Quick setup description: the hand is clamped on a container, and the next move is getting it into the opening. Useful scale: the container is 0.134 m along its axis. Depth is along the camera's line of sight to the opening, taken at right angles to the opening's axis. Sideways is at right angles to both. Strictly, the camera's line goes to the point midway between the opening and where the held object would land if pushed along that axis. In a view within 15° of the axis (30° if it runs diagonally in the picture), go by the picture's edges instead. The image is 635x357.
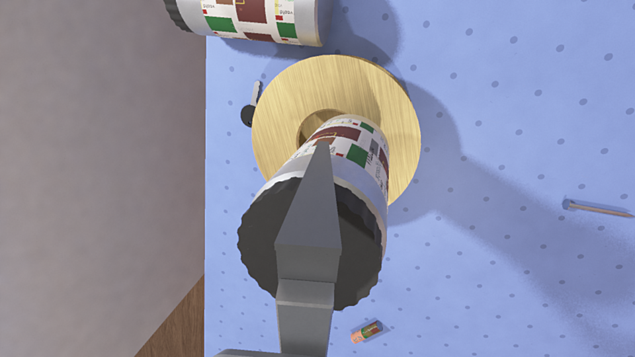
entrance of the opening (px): (330, 144)
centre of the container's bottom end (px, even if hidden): (349, 152)
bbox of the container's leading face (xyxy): [314, 116, 386, 185]
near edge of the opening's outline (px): (345, 115)
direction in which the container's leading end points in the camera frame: [0.23, -0.38, 0.90]

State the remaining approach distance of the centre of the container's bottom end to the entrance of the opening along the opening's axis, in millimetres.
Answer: Unclear from this far: probably 14 to 43 mm. A closer look would help.
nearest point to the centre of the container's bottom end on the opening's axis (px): (321, 157)
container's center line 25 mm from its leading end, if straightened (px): (345, 163)

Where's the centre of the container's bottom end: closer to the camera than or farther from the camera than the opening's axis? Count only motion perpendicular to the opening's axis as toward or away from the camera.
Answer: closer

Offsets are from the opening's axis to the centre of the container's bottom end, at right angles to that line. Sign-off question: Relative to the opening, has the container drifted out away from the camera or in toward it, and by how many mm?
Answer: In toward the camera, 16.0 mm
